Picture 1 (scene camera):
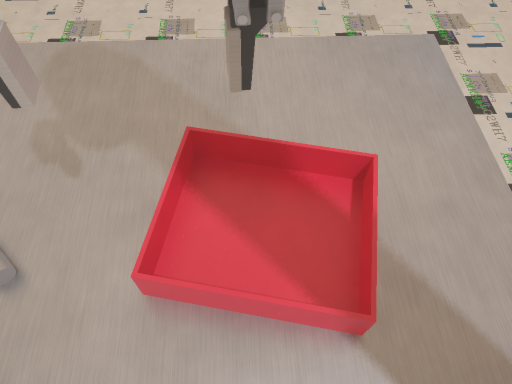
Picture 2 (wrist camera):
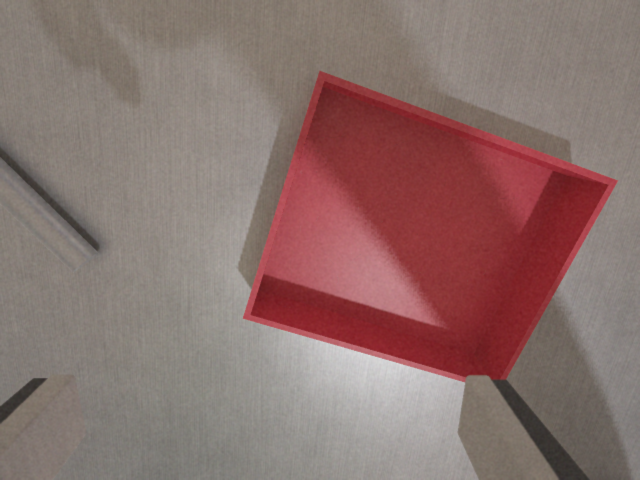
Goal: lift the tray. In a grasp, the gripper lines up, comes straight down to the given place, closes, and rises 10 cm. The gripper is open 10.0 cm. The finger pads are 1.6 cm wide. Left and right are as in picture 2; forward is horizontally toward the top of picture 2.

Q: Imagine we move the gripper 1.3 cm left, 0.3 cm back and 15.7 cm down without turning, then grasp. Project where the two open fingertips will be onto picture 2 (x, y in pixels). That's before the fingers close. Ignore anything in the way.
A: (201, 239) and (354, 240)

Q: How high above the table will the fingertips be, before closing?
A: 2.0 cm

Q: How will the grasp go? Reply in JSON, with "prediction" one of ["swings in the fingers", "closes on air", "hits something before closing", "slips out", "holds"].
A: {"prediction": "holds"}

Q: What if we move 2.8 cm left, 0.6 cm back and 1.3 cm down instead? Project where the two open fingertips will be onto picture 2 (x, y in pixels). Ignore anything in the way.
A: (16, 390) and (351, 390)

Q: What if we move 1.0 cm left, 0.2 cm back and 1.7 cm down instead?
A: (82, 371) and (408, 372)
